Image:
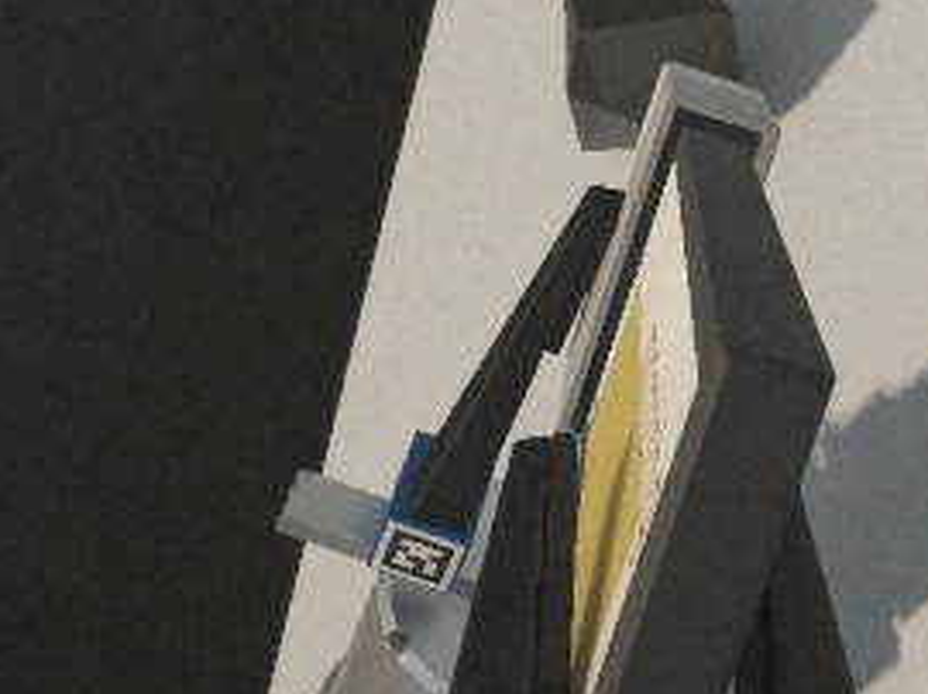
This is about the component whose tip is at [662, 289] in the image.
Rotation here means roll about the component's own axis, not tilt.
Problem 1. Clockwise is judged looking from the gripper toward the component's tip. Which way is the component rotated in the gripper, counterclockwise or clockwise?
Clockwise
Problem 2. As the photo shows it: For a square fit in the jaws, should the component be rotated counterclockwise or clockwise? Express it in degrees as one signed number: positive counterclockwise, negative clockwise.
19
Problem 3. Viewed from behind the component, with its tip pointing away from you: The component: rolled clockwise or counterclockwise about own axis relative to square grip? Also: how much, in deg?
Clockwise, 19°
